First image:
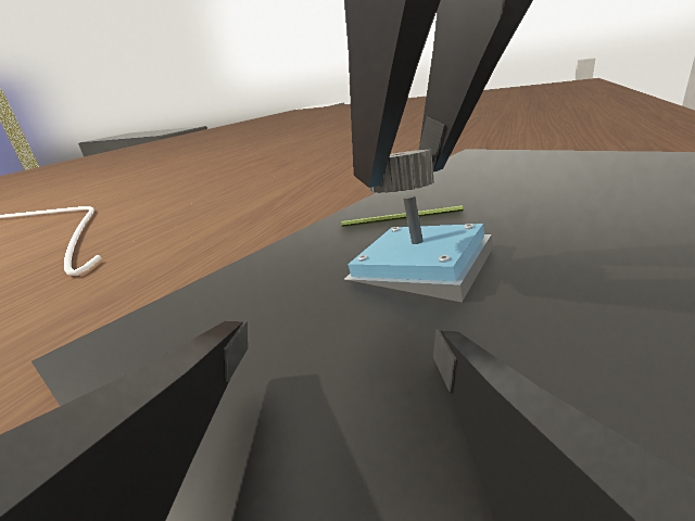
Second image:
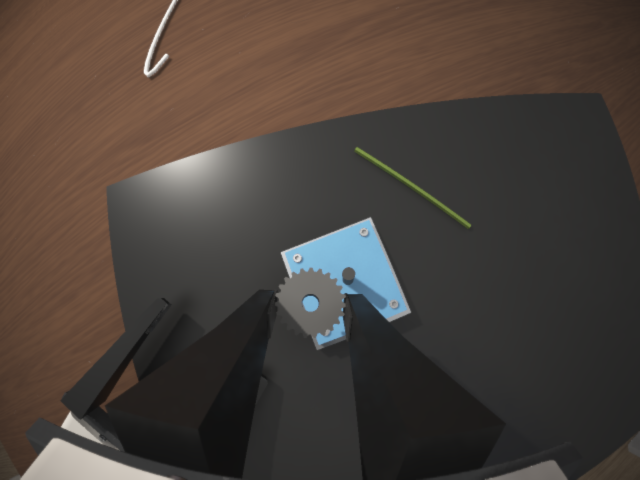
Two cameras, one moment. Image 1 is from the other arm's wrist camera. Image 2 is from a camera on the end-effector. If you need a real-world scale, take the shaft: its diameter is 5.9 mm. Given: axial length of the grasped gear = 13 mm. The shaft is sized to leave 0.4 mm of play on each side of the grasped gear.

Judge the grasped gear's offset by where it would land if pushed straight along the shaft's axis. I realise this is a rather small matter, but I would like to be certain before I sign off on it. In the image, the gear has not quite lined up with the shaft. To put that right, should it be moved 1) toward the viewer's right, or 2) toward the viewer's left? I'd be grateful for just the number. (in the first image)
1
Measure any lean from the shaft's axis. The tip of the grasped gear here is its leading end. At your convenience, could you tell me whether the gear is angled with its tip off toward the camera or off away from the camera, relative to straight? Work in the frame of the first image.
Toward
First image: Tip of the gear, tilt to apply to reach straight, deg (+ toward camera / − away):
-4°
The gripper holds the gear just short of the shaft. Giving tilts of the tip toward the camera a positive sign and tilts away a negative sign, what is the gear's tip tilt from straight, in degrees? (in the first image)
+4°
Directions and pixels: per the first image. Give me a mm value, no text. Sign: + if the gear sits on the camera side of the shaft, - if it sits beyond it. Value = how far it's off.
20.8
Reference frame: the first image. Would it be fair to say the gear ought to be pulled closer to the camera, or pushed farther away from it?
pushed
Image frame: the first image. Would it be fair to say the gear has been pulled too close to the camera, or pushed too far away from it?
pulled
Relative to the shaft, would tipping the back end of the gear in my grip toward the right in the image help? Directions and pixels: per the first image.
No
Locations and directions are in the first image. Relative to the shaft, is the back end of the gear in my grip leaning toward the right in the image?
Yes
